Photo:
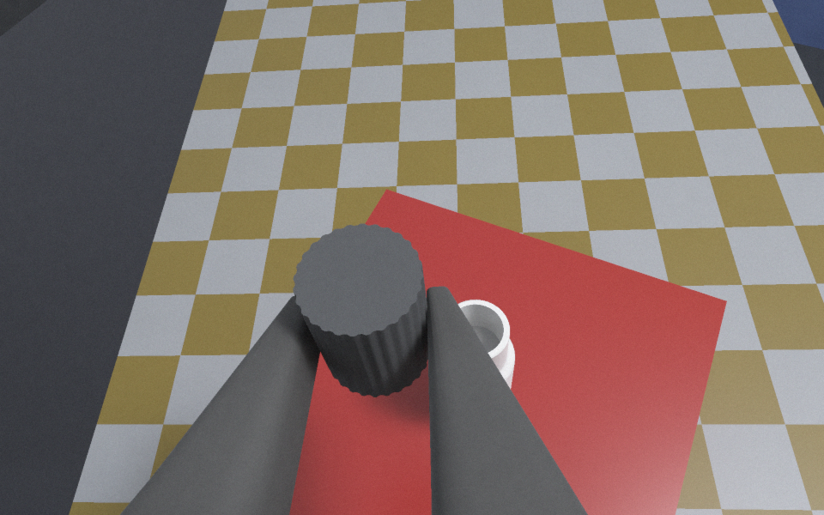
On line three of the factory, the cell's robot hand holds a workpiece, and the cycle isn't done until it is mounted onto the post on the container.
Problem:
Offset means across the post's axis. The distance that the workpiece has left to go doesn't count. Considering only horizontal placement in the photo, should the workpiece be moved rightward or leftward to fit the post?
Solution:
It should be moved rightward.
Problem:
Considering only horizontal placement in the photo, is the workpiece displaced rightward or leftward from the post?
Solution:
It's displaced leftward.
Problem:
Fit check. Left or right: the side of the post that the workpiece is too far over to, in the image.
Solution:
Left
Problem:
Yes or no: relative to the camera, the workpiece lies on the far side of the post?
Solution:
No
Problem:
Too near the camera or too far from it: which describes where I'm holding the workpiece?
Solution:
Too near the camera.
